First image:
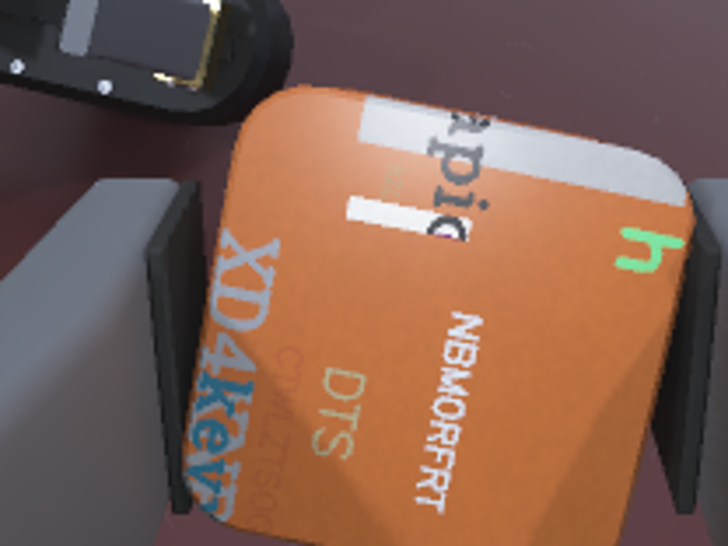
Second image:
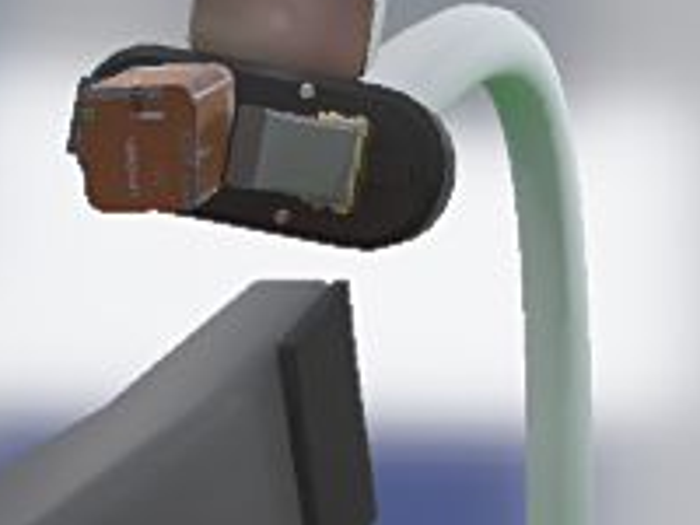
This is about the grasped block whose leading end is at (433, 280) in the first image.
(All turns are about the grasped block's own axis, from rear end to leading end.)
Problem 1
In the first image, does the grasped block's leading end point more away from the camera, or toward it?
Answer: Away
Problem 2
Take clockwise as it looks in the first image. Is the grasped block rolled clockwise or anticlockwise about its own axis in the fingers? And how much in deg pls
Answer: Clockwise, 11 degrees
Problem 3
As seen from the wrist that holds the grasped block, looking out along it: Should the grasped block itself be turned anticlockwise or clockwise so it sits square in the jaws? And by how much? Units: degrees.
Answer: Anticlockwise, 11 degrees
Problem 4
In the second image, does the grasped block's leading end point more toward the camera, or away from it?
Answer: Toward
